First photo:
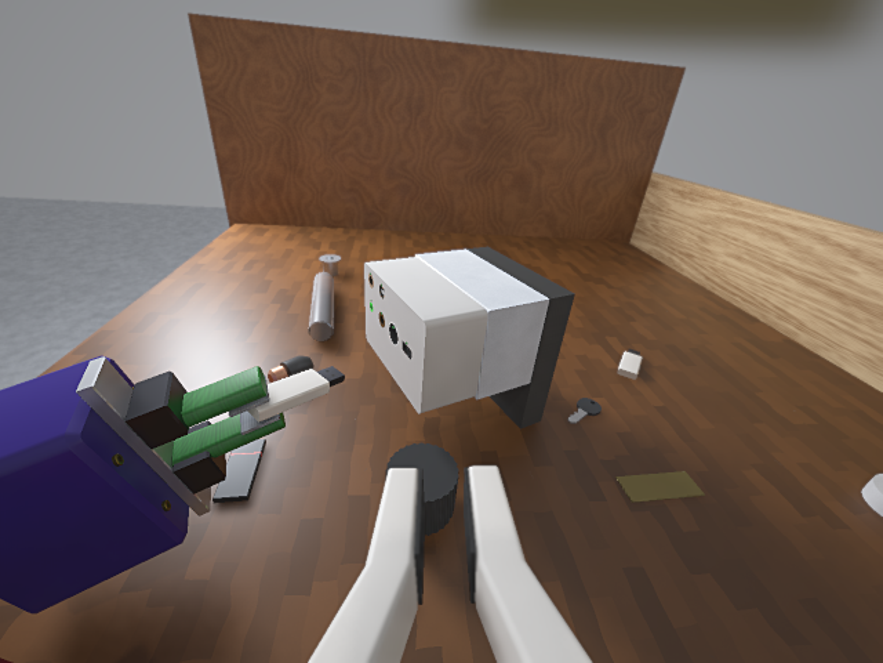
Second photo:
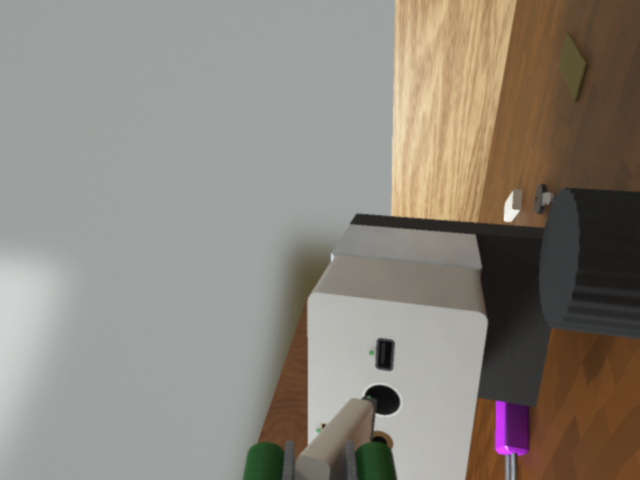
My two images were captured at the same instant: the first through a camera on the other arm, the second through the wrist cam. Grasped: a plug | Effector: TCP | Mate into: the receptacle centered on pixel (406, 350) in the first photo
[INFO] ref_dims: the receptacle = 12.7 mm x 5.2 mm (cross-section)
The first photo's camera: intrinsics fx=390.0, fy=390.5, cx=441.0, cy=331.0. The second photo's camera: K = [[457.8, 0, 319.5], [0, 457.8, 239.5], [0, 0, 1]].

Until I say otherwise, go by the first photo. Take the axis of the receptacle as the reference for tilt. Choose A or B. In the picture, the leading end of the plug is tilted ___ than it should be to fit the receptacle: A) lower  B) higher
B
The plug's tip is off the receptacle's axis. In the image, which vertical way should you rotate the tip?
Down
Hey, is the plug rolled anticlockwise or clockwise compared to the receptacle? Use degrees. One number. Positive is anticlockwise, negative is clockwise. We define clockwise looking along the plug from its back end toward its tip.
0
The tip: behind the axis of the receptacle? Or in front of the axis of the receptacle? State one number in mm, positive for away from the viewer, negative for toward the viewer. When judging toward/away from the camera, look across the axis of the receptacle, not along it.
-6.2
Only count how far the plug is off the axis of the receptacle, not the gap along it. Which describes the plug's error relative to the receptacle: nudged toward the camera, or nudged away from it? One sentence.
It's nudged toward the camera.
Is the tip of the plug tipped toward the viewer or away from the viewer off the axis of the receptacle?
Away
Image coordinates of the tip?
[338, 373]
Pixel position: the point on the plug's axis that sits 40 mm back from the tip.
[272, 399]
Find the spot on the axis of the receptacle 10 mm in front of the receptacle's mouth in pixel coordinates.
[392, 353]
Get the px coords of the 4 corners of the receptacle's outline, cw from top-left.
[402, 341], [411, 351], [410, 358], [402, 348]
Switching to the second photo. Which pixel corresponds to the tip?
[368, 417]
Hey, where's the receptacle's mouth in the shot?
[384, 354]
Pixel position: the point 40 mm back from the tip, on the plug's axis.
[326, 477]
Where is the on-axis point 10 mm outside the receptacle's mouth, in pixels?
[381, 369]
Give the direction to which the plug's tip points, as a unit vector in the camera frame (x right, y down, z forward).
[0.33, 0.03, 0.94]
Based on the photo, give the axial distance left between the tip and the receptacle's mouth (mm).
46.7 mm
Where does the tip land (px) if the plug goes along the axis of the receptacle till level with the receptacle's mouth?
[386, 337]
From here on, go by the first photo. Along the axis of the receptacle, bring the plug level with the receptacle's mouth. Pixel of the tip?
[411, 356]
